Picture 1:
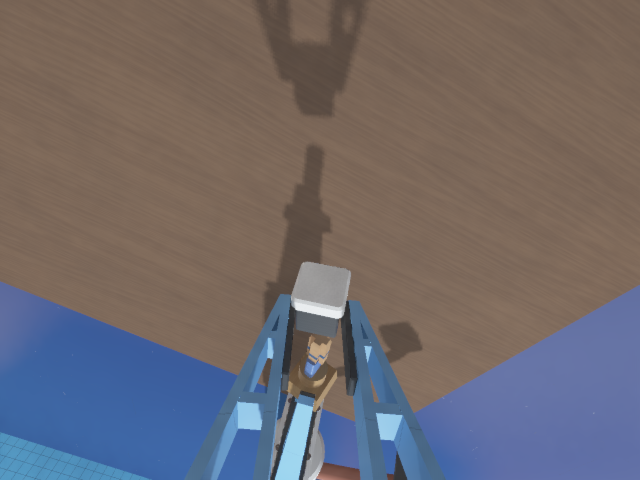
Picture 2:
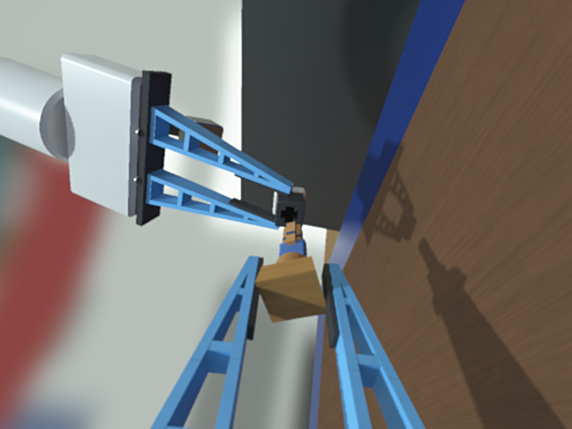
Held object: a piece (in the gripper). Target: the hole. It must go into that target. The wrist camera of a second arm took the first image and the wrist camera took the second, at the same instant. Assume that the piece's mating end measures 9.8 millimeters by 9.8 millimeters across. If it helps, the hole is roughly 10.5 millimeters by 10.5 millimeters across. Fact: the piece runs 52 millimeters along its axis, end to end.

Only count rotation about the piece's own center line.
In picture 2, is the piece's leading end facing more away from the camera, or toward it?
Away
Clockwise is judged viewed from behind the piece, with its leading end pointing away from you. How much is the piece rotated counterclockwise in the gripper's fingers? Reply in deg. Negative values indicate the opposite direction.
21
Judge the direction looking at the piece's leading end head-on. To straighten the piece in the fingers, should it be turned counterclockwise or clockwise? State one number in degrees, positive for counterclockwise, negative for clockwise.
21
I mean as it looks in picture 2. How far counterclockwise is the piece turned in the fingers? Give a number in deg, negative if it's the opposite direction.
21
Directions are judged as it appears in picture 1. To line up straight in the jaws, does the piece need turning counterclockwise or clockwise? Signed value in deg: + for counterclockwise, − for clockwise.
21
